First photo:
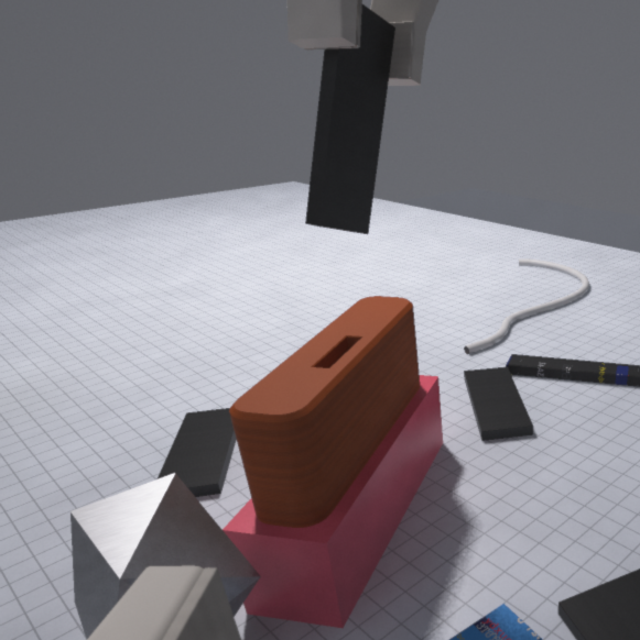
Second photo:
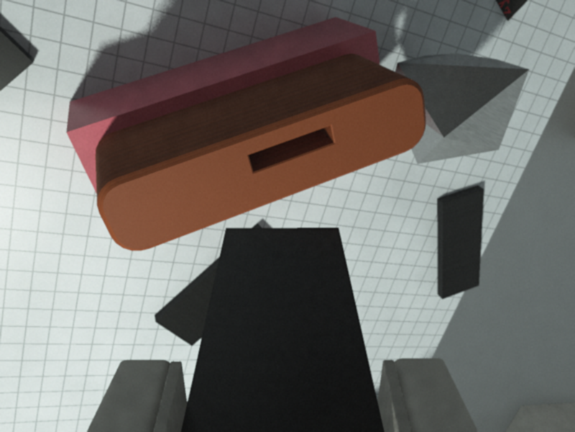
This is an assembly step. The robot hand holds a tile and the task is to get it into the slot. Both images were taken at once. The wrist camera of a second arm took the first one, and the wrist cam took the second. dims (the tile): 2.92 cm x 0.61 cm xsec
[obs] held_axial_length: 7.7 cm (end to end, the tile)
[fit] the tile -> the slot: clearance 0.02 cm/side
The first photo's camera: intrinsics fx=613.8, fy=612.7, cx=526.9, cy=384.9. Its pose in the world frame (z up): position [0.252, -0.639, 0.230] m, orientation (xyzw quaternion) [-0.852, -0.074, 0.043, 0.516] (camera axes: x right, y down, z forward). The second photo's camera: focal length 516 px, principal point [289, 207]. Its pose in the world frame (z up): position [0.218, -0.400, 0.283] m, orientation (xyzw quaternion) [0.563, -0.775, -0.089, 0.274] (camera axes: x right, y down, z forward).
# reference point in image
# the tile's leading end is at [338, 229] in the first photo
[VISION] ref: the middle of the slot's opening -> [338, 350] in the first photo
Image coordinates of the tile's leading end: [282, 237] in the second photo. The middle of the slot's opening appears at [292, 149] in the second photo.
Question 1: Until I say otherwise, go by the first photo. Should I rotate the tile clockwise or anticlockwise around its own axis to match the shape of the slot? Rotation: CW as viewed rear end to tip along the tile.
anticlockwise
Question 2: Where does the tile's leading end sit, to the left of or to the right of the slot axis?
right
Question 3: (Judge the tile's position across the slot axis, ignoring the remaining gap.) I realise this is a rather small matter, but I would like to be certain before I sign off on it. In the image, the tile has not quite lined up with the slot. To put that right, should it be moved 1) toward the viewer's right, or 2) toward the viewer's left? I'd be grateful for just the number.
2
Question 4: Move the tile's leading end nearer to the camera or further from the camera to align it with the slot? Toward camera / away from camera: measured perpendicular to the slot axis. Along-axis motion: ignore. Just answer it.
nearer
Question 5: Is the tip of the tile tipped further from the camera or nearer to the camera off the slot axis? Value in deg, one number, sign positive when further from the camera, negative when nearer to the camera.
-11.5
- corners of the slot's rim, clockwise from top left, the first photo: [312, 366], [346, 335], [361, 336], [328, 368]
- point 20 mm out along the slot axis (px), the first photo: [330, 301]
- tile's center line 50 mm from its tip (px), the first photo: [355, 91]
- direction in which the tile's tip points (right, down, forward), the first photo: [-0.19, 0.96, 0.21]
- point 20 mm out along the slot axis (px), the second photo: [314, 172]
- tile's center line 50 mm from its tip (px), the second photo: [282, 372]
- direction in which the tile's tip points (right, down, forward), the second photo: [-0.01, -0.41, 0.91]
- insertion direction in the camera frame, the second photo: [-0.33, -0.45, 0.83]
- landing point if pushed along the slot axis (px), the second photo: [242, 174]
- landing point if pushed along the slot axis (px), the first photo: [352, 332]
